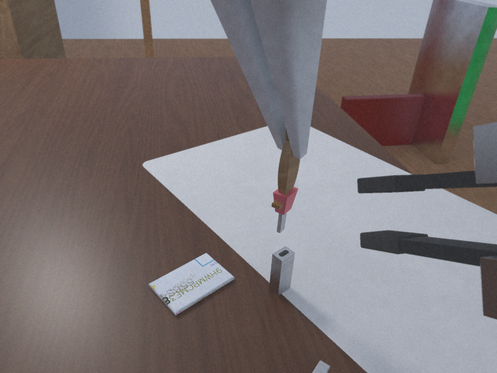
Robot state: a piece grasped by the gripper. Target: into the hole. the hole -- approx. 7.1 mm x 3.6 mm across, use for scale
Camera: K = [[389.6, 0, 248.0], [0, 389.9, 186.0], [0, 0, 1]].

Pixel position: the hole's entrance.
(283, 253)

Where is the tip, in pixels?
(280, 230)

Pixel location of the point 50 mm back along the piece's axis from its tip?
(290, 154)

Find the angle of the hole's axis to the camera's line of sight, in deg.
49 deg

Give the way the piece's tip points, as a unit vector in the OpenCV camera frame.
[-0.07, 0.88, 0.47]

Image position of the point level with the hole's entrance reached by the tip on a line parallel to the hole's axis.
(278, 249)

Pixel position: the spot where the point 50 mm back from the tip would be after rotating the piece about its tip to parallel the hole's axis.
(288, 157)

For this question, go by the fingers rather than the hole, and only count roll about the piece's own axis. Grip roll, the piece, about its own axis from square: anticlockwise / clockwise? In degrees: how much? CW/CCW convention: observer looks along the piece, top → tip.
Hard to tell from this view: somewhere between 5 deg clockwise and 30 deg anticlockwise. A closer look or another angle would help.

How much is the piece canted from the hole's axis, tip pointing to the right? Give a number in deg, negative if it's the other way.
-1

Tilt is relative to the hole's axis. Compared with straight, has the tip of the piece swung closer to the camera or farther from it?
closer

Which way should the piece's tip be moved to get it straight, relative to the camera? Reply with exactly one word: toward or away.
away

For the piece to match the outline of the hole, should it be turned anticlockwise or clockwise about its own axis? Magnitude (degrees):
Can't tell exactly from this view: somewhere between 22 deg clockwise and 13 deg anticlockwise. I'd look again from closer, or from another side.

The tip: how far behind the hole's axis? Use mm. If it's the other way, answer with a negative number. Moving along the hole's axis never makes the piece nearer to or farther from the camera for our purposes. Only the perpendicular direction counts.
+3

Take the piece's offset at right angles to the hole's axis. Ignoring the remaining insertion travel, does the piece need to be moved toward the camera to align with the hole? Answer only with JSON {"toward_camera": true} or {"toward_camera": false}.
{"toward_camera": true}
